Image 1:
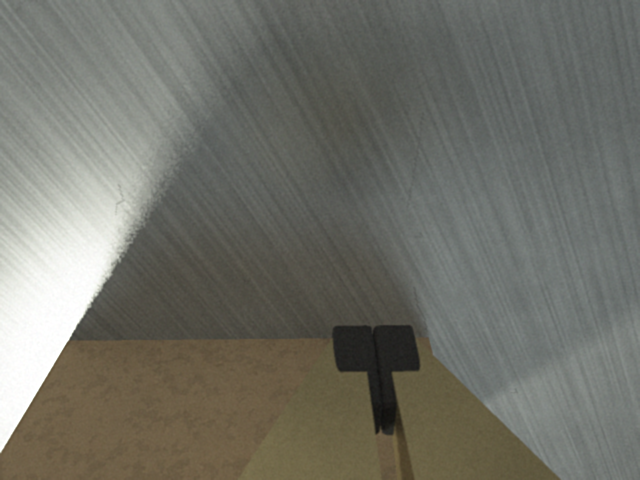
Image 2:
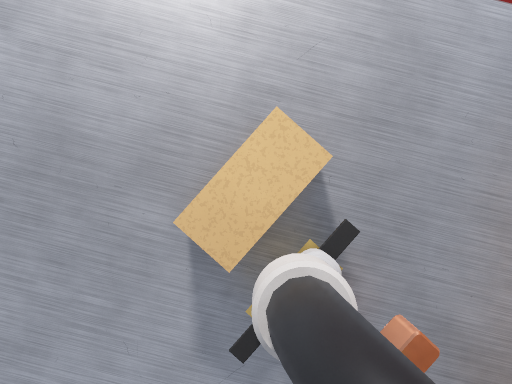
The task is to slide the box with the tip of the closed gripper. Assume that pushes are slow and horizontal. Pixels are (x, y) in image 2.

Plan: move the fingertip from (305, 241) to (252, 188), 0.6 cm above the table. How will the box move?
It slides along with almost no turn.
